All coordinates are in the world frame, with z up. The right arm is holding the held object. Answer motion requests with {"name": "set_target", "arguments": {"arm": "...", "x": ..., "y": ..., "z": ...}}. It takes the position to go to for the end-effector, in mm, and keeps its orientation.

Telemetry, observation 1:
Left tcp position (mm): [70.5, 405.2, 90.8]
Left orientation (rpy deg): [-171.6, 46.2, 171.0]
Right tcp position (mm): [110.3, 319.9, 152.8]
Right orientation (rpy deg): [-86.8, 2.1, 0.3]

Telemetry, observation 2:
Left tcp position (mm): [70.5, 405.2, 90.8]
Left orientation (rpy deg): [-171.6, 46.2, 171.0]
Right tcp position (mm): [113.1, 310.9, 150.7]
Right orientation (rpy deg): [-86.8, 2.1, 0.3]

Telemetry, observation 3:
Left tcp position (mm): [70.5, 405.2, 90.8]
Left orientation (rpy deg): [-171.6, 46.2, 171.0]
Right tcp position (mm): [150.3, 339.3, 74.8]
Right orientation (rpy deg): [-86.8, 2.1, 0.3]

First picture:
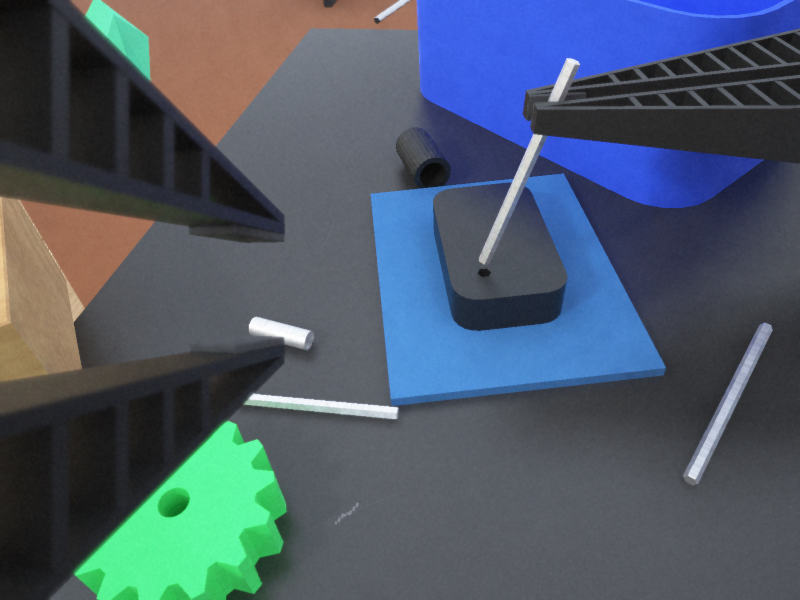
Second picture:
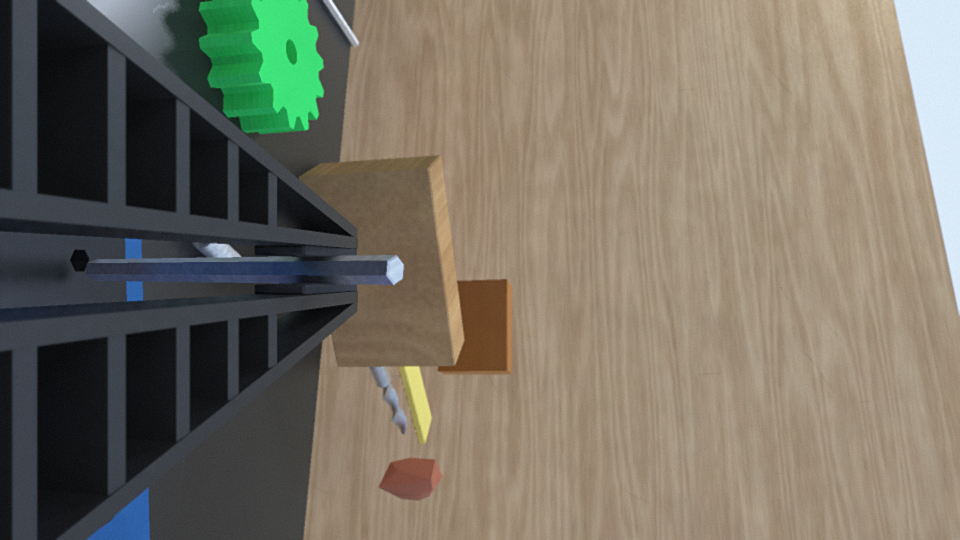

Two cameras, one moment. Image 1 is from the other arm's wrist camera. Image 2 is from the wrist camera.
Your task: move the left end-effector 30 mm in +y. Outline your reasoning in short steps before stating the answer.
Now at [70.5, 405.2, 90.8]
Move by [0.0, 30.0, 0.0]
x: 70.5 + 0.0 = 70.5
y: 405.2 + 30.0 = 435.2
z: 90.8 + 0.0 = 90.8
Answer: {"name": "set_target", "arguments": {"arm": "left", "x": 70.5, "y": 435.2, "z": 90.8}}
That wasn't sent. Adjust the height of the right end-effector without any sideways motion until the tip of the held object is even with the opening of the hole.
{"name": "set_target", "arguments": {"arm": "right", "x": 150.3, "y": 339.3, "z": 71.6}}
